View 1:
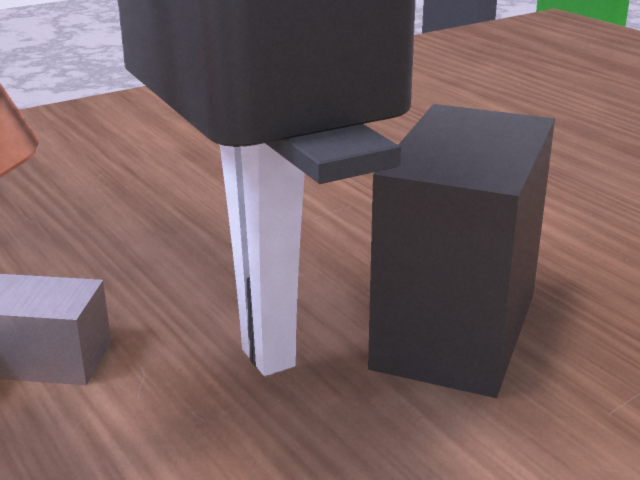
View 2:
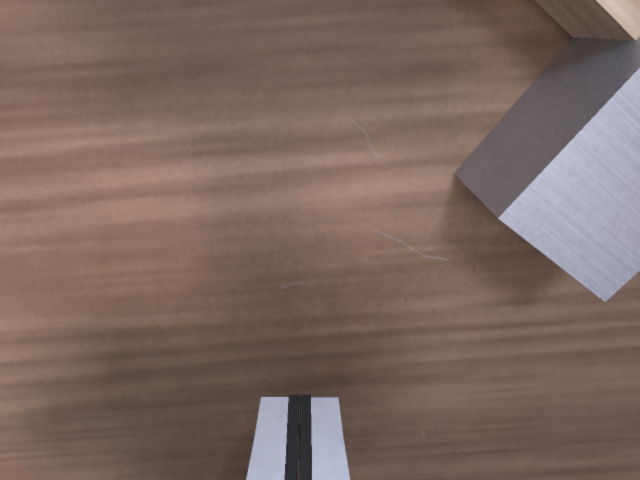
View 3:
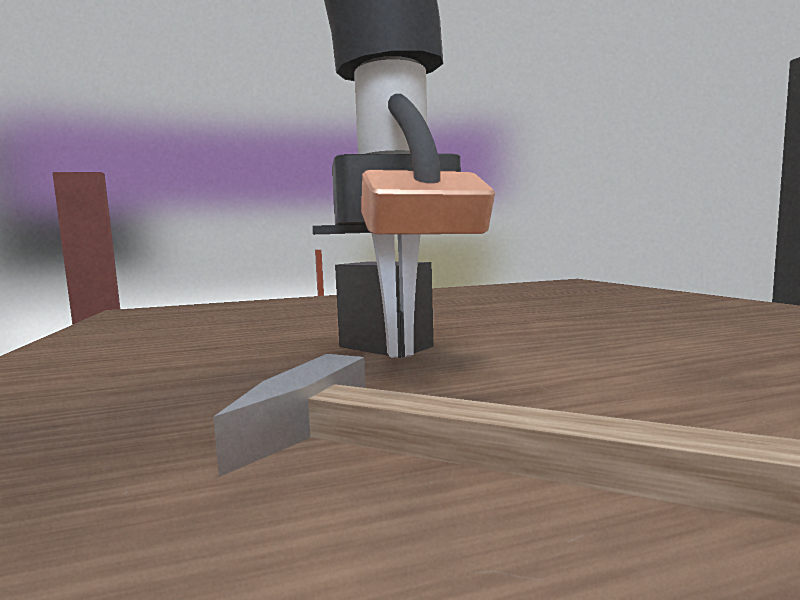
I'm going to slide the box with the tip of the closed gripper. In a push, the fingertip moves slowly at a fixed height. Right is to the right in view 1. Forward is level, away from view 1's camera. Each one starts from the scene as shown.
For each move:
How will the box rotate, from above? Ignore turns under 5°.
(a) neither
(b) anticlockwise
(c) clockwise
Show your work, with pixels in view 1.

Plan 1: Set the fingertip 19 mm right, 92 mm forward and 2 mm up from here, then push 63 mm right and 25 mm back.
Center of mass: (463, 242)
Path: (323, 233) to (476, 260)
Looking along the push, its line passes 33 mm left of the center of mass.
Pushing on the left turns it clockwise.
Answer: c

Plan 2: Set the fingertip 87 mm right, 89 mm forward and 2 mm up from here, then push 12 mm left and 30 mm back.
Center of mass: (463, 242)
Path: (481, 236) to (464, 271)
Looking along the push, its line passes 3 mm right of the center of mass.
That leaves almost no lever to turn it.
Answer: a
